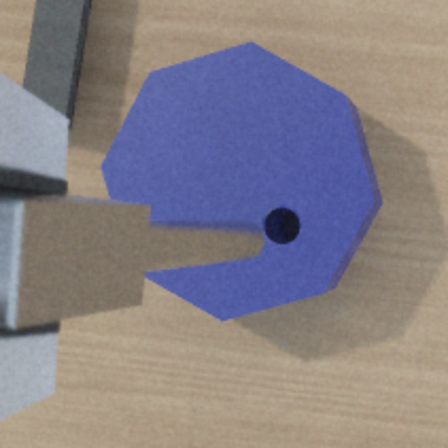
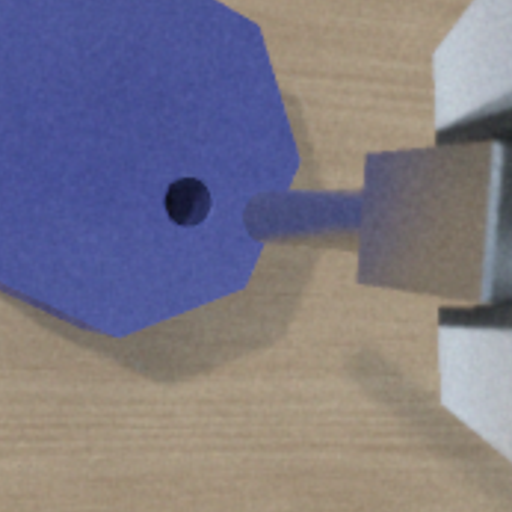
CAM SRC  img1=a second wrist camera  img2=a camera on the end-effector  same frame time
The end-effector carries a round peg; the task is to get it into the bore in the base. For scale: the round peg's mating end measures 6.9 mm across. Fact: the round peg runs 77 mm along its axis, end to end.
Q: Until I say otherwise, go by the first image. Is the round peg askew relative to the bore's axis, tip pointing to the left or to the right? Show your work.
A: Tip at [246, 239]
50 mm back along its center line: [101, 248]
If it were straight, that would be at [151, 244]
The difference has a component of 51.8 px to the left
At about 7.98 px/mm, that's 51.8 / 7.98 = 6.5 mm
Its tail end leans asin(6.5 / 50) = 7° that way, so its tip points to the right
Final answer: right
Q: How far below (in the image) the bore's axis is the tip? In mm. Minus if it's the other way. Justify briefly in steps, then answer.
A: Tip at [246, 239], bore at [281, 225]
Gap along the axis ≈ 28.6 mm
Pushed straight in, it lands at [279, 238]
Its miss has a component of 12.6 px toward the bottom of the picture
Scale that way ≈ 4.96 px/mm
Offset = 12.6 / 4.96 = 2.5 mm
Final answer: 2.5
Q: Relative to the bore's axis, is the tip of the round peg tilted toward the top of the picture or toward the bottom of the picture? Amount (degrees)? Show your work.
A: Tip at [246, 239]
50 mm back along its center line: [101, 248]
If it were straight, that would be at [151, 244]
The difference has a component of 4.5 px toward the bottom of the picture
At about 8.19 px/mm, that's 4.5 / 8.19 = 0.5 mm
Its tail end leans asin(0.5 / 50) = 1° that way, so its tip points toward the top of the picture
Final answer: 1° up
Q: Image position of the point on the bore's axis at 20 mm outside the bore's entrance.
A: [259, 225]
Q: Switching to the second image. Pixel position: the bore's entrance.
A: [189, 201]
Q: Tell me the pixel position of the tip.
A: [266, 217]
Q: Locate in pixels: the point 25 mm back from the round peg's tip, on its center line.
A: [331, 219]
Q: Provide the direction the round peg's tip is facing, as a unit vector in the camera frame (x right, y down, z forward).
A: [-0.25, -0.10, 0.96]
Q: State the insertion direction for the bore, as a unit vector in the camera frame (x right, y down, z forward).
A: [-0.37, -0.07, 0.93]
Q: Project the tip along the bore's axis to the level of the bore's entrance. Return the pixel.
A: [188, 219]
